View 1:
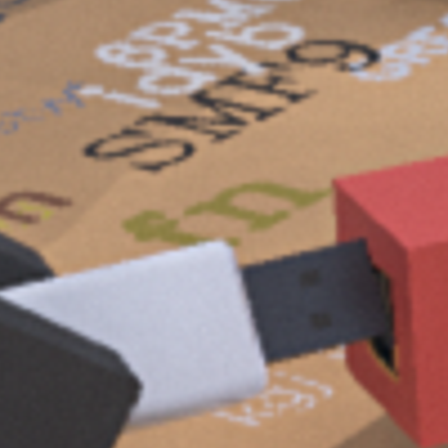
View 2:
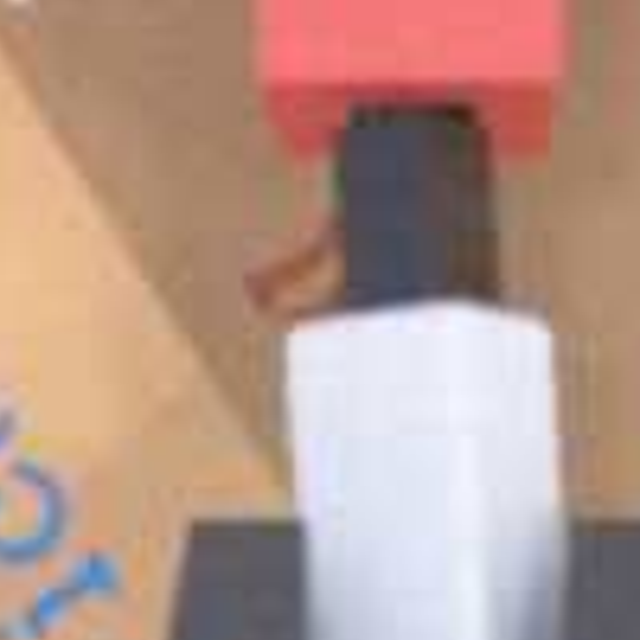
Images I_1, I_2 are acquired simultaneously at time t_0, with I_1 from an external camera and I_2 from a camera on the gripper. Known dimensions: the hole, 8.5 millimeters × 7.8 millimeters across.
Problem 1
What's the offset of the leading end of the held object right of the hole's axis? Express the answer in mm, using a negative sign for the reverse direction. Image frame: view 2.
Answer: -0.3

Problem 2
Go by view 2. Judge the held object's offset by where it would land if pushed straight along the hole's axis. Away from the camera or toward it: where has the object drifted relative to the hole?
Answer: Toward it

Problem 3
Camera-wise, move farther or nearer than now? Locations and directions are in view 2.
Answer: Farther

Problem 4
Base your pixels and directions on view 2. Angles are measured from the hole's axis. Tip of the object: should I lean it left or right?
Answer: Right.

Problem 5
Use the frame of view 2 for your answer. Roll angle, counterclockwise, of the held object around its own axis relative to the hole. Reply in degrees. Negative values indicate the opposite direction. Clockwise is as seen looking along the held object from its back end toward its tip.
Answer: 29.6

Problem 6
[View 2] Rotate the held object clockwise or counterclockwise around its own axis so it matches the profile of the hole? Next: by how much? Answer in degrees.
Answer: clockwise, 29.6 degrees
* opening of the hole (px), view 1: [375, 312]
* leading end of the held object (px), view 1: [364, 290]
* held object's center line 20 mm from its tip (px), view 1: [136, 346]
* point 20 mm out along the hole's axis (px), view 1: [144, 362]
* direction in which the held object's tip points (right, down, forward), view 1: [0.89, -0.22, 0.41]
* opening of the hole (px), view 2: [412, 123]
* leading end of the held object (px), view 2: [406, 126]
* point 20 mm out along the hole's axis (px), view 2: [411, 450]
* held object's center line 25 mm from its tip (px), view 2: [432, 542]
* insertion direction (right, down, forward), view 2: [0.00, -1.00, 0.01]
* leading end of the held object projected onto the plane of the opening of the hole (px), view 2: [406, 114]
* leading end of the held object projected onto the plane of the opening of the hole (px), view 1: [373, 288]

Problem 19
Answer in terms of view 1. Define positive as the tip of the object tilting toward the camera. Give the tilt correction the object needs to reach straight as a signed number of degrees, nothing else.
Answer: 3.3

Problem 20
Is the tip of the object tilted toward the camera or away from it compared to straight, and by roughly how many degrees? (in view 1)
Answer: Away from the camera, 3.3°
